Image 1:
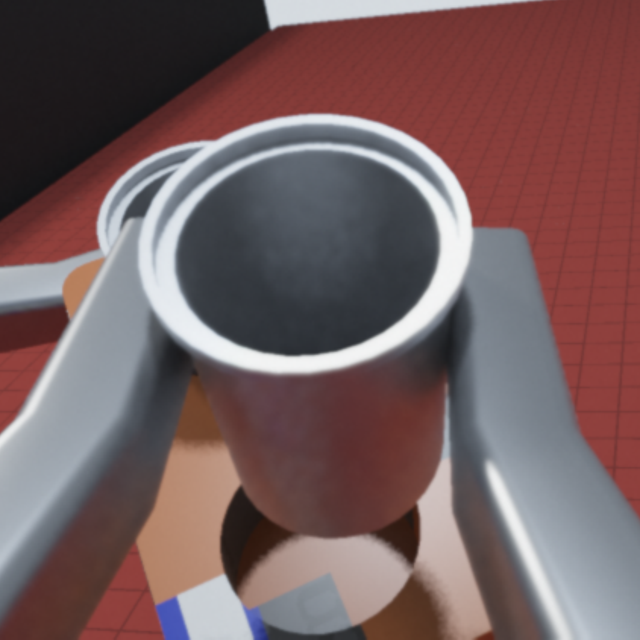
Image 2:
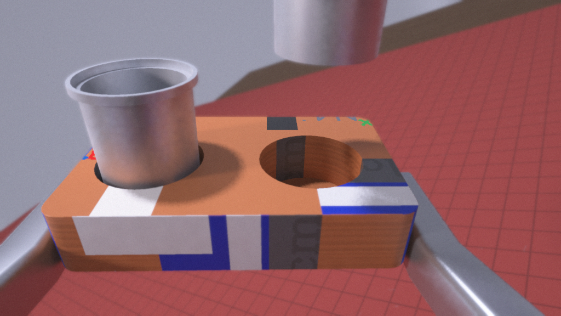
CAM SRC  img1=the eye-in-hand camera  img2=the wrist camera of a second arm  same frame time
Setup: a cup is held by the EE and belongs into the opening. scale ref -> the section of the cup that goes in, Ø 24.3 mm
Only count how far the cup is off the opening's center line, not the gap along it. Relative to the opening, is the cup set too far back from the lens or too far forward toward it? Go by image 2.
Too far back from the lens, 4.3 mm.
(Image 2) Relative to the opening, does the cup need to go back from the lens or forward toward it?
Forward toward the lens, 4.3 mm.
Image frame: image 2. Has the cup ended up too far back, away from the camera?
Yes
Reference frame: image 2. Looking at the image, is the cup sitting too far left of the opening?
No
